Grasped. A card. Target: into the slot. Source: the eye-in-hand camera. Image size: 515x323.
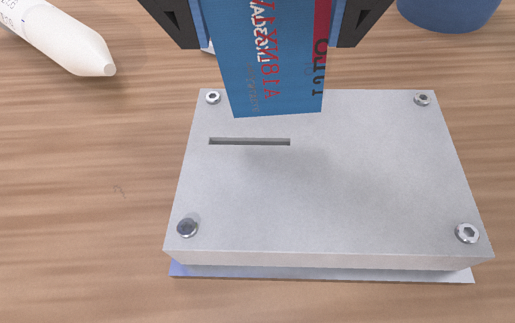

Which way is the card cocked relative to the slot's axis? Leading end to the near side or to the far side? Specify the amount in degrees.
1° to the near side

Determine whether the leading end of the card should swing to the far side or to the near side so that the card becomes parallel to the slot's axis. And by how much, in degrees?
1° to the far side

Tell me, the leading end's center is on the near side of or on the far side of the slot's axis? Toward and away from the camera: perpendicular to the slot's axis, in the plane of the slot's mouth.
far side

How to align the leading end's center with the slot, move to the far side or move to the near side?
near side

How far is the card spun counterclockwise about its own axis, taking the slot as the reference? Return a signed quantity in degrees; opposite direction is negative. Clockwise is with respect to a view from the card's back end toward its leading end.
+3

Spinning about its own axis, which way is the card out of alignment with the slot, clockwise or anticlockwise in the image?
It's out anticlockwise.

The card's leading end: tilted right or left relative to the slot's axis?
right

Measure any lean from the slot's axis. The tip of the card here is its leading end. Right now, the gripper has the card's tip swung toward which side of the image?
Right
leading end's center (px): (277, 112)
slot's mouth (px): (249, 140)
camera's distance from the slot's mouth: 8.4 cm
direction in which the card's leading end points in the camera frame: [0.07, 0.50, 0.86]
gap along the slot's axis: 9.3 mm
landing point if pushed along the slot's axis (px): (277, 134)
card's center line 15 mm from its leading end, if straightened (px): (276, 66)
